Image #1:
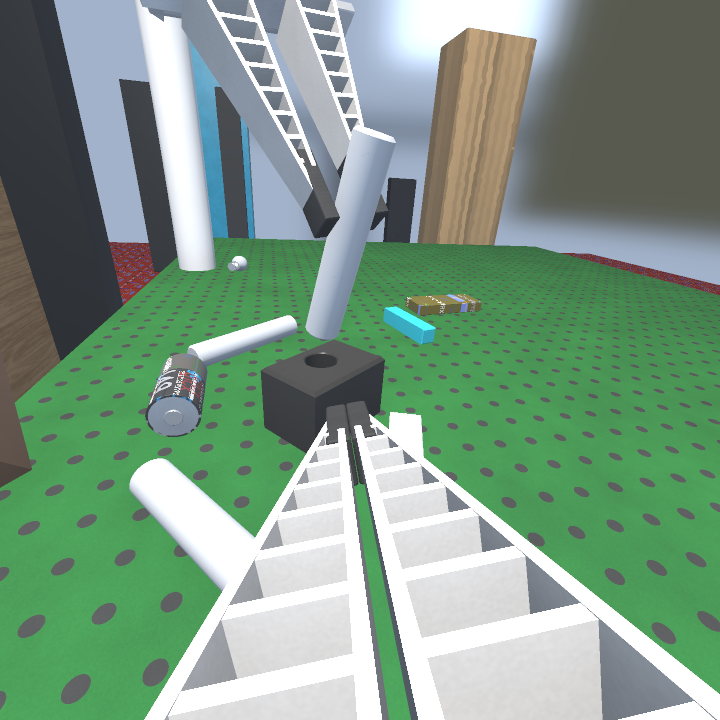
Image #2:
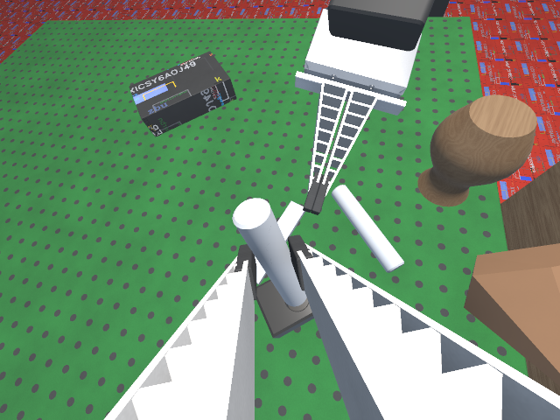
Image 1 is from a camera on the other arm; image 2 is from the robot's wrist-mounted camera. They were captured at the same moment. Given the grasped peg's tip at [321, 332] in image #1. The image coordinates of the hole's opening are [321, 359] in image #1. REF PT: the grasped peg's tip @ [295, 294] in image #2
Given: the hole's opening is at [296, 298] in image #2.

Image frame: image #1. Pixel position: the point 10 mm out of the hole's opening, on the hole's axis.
[321, 343]
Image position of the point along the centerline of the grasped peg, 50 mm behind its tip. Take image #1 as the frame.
[346, 240]
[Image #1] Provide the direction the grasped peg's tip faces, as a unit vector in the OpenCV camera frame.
[-0.28, 0.79, 0.54]
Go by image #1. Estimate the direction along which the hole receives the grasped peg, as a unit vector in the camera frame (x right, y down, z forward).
[-0.06, 0.90, 0.43]
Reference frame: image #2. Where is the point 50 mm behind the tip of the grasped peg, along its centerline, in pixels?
[276, 260]
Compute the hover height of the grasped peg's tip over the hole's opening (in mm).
16.3 mm
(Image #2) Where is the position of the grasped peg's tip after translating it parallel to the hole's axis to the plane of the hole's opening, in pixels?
[296, 298]
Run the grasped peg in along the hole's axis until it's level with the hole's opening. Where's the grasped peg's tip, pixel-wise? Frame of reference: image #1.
[321, 359]
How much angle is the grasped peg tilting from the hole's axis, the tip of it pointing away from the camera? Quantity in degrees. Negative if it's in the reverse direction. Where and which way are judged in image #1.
10
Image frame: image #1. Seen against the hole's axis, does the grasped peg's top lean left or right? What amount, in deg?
right, 12°
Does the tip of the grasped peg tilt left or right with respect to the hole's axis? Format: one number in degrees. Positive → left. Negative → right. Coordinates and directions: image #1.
12
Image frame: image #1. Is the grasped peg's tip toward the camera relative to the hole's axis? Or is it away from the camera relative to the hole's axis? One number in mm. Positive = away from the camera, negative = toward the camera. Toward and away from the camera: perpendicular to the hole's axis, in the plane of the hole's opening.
-0.1
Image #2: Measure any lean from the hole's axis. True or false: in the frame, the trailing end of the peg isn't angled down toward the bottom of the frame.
True
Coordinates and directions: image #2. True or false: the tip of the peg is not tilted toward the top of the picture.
True
